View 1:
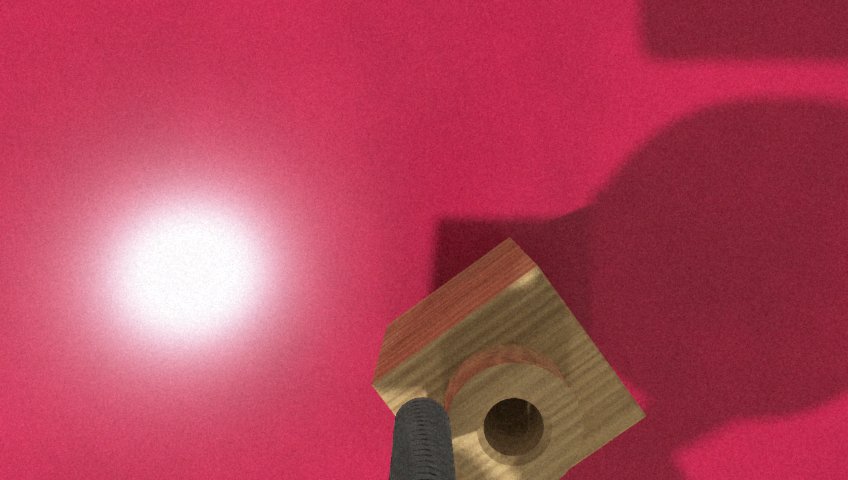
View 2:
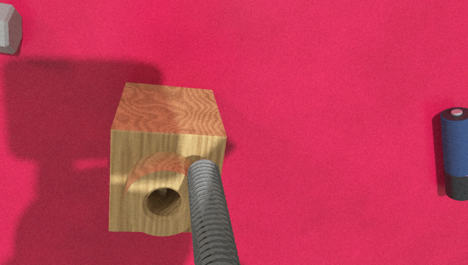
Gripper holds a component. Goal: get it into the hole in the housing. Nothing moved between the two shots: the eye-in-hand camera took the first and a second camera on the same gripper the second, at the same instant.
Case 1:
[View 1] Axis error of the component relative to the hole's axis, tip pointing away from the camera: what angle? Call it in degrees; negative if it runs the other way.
1
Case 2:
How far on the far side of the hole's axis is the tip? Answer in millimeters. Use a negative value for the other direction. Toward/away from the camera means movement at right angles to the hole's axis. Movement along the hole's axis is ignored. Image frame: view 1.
-3.6
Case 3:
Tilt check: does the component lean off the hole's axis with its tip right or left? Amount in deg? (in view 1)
left, 1°
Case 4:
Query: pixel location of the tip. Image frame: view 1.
[422, 422]
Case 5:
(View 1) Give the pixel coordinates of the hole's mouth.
[514, 429]
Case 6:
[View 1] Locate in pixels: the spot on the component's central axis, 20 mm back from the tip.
[422, 471]
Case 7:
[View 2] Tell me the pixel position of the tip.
[203, 172]
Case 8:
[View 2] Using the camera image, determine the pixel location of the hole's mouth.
[164, 204]
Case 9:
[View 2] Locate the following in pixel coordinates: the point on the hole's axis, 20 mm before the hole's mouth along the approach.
[163, 249]
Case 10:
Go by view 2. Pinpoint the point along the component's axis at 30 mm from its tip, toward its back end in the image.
[213, 240]
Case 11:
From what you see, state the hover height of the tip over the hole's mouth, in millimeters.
0.2 mm
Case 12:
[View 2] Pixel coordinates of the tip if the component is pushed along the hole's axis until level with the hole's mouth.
[203, 172]
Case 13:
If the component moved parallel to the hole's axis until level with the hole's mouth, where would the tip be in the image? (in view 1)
[422, 422]
